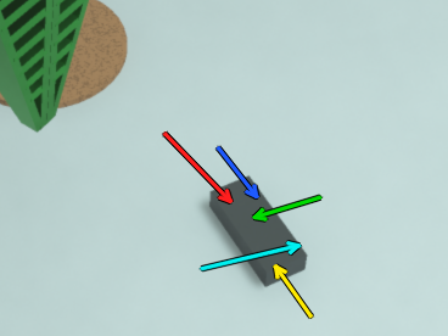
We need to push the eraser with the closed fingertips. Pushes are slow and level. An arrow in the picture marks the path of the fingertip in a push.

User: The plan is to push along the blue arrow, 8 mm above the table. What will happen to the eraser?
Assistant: It slides, and turns clockwise by about 10° (seen from above).
